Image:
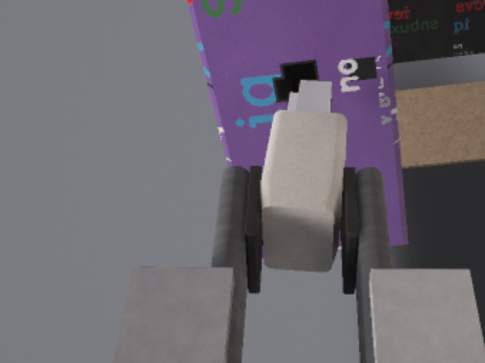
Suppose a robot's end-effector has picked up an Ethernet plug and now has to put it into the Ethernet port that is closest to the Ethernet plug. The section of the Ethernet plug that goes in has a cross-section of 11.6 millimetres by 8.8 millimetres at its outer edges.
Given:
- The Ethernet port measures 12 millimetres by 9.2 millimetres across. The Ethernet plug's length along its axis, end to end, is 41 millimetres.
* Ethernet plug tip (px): [316, 102]
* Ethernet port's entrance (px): [301, 87]
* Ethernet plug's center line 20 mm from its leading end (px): [308, 162]
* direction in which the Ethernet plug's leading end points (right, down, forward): [0.08, -0.66, 0.75]
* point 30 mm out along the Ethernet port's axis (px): [299, 166]
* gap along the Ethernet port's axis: 9.6 mm
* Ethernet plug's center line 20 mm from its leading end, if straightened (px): [315, 157]
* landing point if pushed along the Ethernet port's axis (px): [316, 80]
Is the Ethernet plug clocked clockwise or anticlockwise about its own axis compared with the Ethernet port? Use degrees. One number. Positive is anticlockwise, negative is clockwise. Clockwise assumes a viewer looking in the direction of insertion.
-9
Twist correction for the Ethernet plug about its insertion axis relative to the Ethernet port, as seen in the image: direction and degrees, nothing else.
counterclockwise 9°
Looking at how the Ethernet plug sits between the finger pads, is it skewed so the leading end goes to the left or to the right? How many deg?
5° right
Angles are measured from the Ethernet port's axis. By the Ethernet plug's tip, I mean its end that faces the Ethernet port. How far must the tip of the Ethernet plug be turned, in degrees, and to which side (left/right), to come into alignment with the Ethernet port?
4 degrees, left
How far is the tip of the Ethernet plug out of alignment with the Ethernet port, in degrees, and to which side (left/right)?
4 degrees, right
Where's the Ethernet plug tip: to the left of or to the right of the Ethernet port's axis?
right
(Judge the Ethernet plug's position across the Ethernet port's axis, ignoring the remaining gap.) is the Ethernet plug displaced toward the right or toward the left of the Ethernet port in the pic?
toward the right
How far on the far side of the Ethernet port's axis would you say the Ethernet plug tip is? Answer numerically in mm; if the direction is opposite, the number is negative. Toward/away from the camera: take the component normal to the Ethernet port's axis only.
-2.0
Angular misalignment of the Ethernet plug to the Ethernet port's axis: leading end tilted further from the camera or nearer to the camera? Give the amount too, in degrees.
4° nearer
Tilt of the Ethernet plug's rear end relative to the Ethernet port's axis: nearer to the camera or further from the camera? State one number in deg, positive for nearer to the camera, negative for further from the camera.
-4
